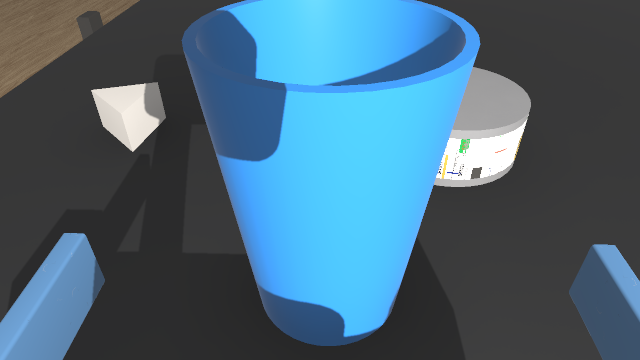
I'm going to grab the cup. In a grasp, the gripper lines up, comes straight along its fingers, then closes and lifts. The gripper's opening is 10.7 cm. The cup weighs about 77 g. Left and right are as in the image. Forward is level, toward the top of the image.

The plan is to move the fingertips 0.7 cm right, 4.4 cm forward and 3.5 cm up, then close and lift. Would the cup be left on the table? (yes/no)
no

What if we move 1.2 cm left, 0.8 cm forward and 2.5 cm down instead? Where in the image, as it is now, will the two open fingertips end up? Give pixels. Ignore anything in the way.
[91, 298] and [487, 309]

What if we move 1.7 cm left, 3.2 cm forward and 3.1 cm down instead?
[111, 251] and [443, 258]

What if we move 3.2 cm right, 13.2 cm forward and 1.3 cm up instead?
[278, 15] and [523, 17]

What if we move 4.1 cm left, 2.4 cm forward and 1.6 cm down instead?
[7, 233] and [375, 241]

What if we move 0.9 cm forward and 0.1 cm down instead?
[114, 232] and [557, 242]

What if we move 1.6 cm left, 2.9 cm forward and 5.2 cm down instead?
[128, 300] and [440, 308]
